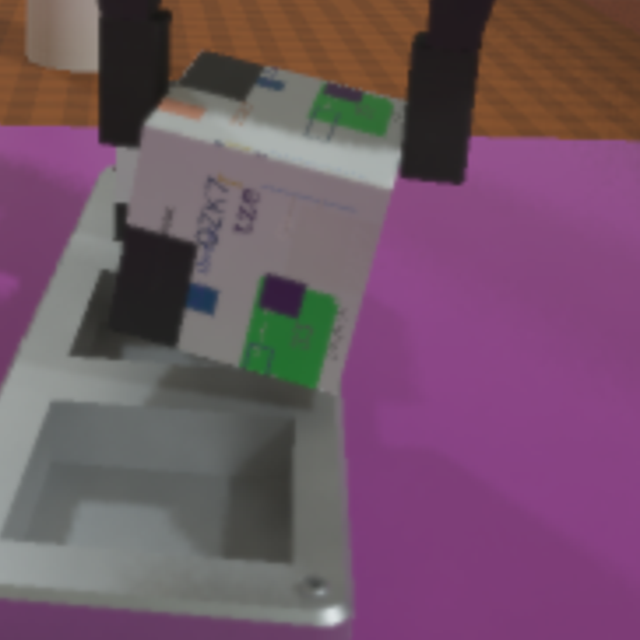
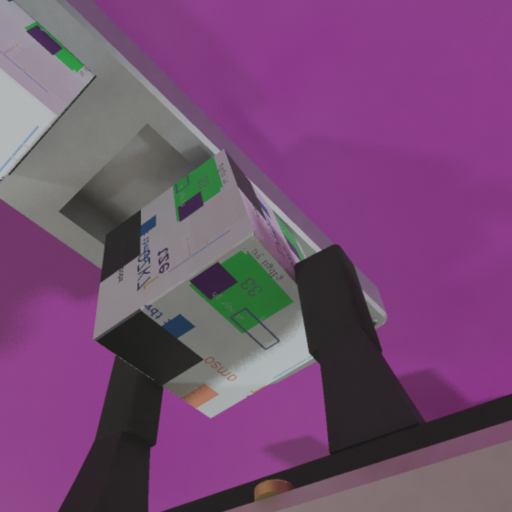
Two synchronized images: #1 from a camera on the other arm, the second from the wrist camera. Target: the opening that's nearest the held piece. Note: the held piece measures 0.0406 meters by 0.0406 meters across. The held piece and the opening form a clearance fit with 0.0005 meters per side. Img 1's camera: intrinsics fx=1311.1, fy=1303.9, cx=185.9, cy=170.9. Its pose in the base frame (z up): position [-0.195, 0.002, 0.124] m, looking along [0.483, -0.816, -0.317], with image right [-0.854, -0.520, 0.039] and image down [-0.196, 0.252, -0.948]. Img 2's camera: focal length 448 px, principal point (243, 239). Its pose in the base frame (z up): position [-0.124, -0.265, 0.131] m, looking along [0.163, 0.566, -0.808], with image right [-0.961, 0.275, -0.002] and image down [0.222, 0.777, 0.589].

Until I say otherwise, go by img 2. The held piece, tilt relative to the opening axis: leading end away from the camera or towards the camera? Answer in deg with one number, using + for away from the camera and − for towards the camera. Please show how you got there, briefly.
Leading end at (208, 239)
30 mm back along its center line: (222, 309)
If it were straight, that would be at (200, 313)
The difference has a component of 5.8 px towards the camera
At about 3.01 px/mm, that's 5.8 / 3.01 = 1.9 mm
Its back end leans asin(1.9 / 30) = 4° that way, so its leading end points away from the camera
Answer: 4
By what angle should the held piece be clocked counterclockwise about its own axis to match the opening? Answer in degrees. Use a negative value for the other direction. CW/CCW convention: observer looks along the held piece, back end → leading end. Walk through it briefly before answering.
Across its leading end, its midline runs from (154, 276) to (265, 200)
Matched to the opening, that would run from (161, 281) to (259, 193)
So it's rolled about 8° clockwise
Answer: 8
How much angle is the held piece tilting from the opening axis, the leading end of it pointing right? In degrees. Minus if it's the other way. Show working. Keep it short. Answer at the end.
Leading end at (208, 239)
30 mm back along its center line: (222, 309)
If it were straight, that would be at (200, 313)
The difference has a component of 21.3 px right
At about 4.16 px/mm, that's 21.3 / 4.16 = 5.1 mm
Its back end leans asin(5.1 / 30) = 10° that way, so its leading end points left
Answer: -10
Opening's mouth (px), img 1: (190, 317)
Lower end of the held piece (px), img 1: (243, 307)
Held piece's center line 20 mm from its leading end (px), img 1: (264, 212)
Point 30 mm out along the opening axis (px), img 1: (196, 173)
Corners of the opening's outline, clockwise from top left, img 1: (100, 269), (296, 283), (295, 373), (67, 356)
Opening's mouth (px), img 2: (155, 215)
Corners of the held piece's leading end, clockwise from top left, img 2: (106, 234), (223, 147), (299, 244), (195, 311)
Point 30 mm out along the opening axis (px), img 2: (136, 280)
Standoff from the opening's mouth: 8.9 mm
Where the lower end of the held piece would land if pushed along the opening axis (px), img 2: (210, 222)
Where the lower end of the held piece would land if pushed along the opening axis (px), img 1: (240, 350)
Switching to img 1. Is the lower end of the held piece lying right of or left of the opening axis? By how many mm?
10.0 mm right
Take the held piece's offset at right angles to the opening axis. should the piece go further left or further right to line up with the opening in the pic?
further left
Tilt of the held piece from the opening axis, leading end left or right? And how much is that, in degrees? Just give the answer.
8 degrees left
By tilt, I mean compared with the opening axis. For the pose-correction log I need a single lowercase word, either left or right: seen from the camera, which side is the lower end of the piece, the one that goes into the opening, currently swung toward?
left
